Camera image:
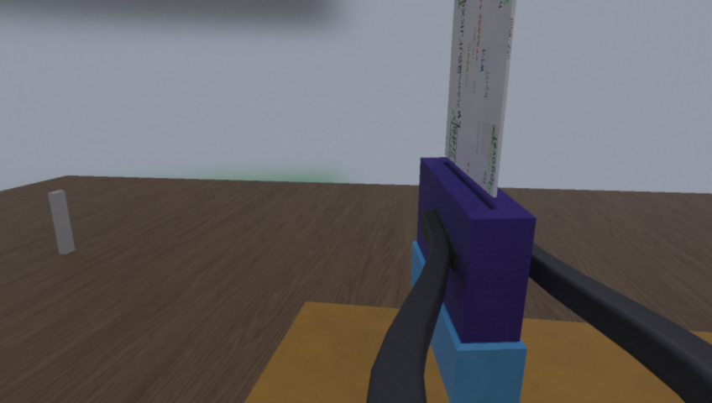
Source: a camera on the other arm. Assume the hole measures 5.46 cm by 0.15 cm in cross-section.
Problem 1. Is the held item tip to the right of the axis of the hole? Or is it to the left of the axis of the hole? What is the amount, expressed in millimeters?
0 mm
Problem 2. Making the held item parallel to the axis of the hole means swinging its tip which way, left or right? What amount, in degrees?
0°
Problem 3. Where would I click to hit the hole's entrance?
[464, 180]
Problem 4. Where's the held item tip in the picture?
[465, 173]
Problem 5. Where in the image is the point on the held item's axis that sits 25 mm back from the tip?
[472, 93]
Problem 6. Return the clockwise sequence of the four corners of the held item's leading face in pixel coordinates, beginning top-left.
[445, 156], [448, 156], [494, 196], [491, 196]
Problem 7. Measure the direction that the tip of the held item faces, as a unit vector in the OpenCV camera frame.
[0.00, 0.95, 0.31]
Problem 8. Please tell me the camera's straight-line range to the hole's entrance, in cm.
14.3 cm
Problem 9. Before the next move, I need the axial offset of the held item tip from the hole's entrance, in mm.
2
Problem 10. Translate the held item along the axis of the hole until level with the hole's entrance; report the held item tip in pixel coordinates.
[465, 178]
